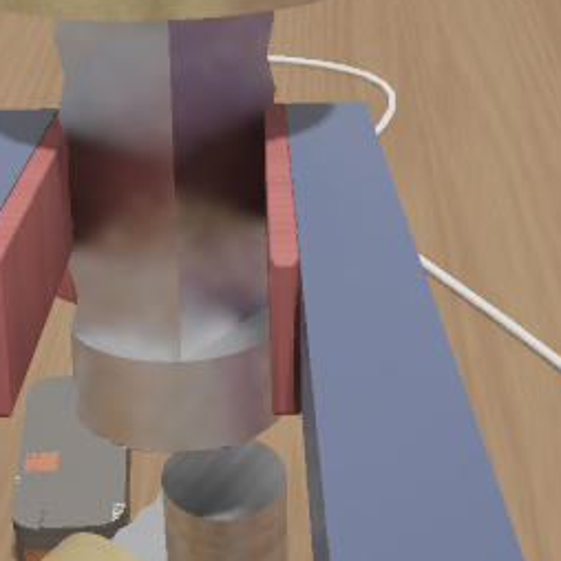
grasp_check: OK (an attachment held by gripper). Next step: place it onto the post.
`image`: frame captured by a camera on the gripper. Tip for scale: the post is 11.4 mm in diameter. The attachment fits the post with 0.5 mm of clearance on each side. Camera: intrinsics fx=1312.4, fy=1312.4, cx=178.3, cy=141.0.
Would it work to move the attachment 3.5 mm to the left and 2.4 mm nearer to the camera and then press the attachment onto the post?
Not yet. That move goes the wrong way. Swing the attachment's back end 11° nearer to the camera, pivoting on its lower end. Move the attachment 3.5 mm to the right and 2.4 mm nearer to the camera. Then guide it straight on.
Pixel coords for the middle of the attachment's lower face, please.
(181, 402)
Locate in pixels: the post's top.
(223, 475)
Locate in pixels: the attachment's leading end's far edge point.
(180, 357)
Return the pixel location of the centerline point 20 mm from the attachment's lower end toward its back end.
(173, 190)
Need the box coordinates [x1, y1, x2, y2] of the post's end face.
[161, 434, 286, 519]
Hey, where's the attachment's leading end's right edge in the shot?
(287, 398)
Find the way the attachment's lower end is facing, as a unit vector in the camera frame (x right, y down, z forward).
[0.04, 0.96, 0.27]
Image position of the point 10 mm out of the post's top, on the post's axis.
(220, 386)
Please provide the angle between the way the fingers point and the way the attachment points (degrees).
90
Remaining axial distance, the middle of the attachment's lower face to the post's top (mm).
6.6 mm
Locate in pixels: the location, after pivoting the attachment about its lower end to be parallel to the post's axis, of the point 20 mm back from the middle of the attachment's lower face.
(170, 209)
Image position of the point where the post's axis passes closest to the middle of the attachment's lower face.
(221, 417)
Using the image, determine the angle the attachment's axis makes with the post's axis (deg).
11
